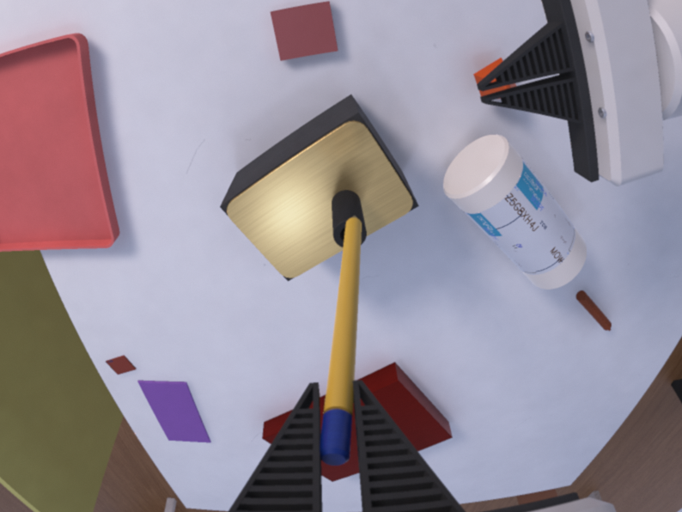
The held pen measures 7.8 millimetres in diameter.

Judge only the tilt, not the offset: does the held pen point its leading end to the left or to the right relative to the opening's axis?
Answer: Right

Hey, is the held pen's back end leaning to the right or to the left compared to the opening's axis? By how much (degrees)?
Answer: 5° left

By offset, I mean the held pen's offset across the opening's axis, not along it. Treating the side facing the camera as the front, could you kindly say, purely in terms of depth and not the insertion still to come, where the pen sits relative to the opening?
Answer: In front of it

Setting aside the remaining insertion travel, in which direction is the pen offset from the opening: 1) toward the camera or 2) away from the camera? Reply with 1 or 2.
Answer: 1

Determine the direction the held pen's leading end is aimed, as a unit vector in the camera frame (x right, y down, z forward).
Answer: [0.09, -0.59, 0.80]

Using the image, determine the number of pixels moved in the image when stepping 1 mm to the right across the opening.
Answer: 1.8

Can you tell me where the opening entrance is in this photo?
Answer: x=350, y=234

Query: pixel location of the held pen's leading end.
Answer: x=354, y=215

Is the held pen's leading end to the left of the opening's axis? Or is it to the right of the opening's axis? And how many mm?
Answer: 3.7 mm right

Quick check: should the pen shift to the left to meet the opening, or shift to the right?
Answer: It should shift to the left.

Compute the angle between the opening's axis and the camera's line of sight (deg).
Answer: 30

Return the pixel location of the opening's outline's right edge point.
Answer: x=359, y=233

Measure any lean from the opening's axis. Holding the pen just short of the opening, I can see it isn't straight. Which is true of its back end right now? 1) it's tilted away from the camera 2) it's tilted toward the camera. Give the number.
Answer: 2

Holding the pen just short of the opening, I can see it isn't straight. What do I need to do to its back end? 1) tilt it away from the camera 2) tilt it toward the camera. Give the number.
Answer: 1

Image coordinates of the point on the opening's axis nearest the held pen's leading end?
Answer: x=350, y=238

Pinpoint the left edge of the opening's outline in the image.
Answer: x=340, y=236

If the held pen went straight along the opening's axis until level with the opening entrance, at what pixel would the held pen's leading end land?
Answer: x=353, y=212

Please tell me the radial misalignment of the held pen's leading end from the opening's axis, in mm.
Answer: 13.7
